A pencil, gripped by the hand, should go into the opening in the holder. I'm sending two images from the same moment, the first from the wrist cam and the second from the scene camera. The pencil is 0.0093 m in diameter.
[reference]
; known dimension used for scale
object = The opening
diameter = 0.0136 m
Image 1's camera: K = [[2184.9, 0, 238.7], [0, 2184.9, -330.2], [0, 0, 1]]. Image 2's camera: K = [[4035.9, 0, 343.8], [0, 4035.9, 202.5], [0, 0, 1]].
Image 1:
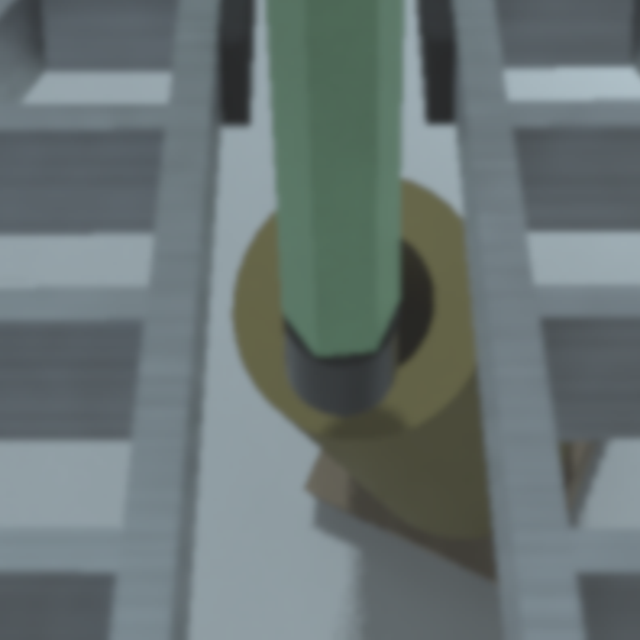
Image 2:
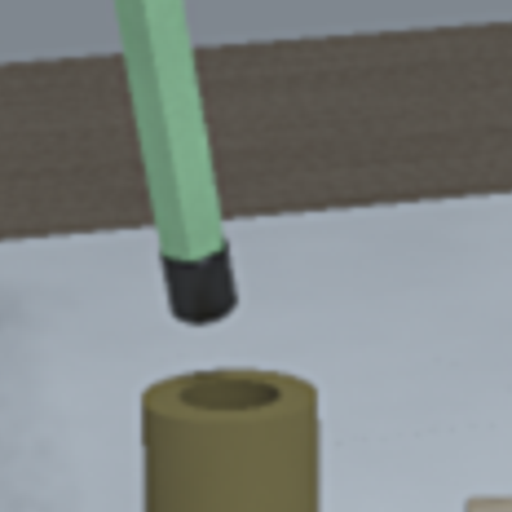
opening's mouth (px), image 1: [359, 302]
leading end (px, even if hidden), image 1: [341, 368]
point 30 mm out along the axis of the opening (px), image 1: [275, 202]
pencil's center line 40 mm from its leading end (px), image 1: [337, 105]
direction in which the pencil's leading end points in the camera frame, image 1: [0.04, 0.69, 0.72]
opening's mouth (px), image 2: [229, 395]
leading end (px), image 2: [205, 310]
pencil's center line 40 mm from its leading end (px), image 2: [157, 51]
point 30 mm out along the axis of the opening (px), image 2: [224, 175]
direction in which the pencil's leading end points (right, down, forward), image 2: [0.13, 0.85, 0.52]
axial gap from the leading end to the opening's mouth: 9.5 mm
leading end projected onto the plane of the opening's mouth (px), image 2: [206, 379]
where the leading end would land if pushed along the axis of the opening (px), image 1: [366, 393]
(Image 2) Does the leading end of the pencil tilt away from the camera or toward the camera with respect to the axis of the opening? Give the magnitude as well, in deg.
away, 16°
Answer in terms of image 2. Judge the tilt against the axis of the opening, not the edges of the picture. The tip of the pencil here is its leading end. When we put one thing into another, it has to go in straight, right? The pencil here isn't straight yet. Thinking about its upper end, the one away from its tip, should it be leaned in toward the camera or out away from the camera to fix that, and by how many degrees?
Out away from the camera, 16 degrees.
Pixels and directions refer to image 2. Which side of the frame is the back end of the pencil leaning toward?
Left
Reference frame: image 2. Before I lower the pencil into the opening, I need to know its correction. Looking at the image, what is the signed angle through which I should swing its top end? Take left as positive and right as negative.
-7°
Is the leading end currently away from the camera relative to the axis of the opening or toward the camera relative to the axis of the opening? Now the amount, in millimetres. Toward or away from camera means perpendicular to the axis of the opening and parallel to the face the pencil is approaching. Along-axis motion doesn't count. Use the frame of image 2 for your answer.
away, 7.3 mm
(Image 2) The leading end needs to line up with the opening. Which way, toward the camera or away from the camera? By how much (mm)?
toward, 7.3 mm
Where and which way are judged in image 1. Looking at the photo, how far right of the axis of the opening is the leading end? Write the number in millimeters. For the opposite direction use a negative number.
0.3
